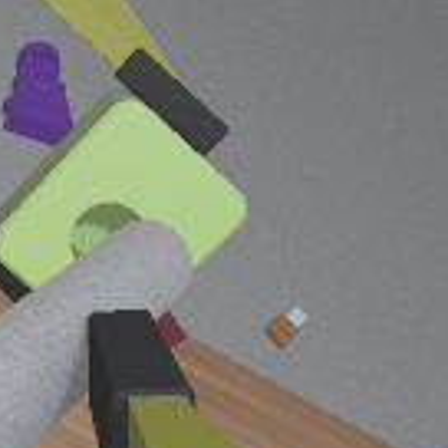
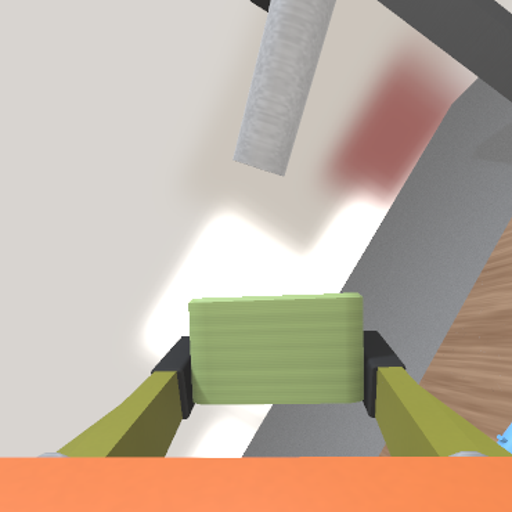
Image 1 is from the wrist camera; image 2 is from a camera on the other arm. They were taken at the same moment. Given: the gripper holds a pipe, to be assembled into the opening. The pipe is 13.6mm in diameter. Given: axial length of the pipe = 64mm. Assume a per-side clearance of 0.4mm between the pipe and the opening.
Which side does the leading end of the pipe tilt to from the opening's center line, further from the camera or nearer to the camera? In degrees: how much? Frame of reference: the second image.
18° further
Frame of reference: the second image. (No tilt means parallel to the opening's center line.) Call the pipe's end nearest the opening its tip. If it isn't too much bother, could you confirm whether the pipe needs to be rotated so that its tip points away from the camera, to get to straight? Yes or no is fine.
No
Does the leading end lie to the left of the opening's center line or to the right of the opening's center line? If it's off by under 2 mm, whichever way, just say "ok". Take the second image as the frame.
left
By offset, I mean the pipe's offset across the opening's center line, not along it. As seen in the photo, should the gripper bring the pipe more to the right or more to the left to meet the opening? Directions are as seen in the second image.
It should bring it more to the right.
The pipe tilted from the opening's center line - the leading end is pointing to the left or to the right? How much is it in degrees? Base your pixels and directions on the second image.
19° left
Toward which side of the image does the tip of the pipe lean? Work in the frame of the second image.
Left
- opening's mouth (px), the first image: (108, 239)
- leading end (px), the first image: (148, 262)
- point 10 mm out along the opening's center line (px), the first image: (112, 253)
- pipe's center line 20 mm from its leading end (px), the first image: (97, 306)
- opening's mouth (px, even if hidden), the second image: (285, 296)
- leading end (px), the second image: (258, 168)
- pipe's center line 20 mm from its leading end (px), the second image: (282, 78)
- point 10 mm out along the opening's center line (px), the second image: (284, 257)
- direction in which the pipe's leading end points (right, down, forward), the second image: [-0.28, 0.88, 0.38]
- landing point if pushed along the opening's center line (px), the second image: (262, 297)
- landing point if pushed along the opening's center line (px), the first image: (127, 214)
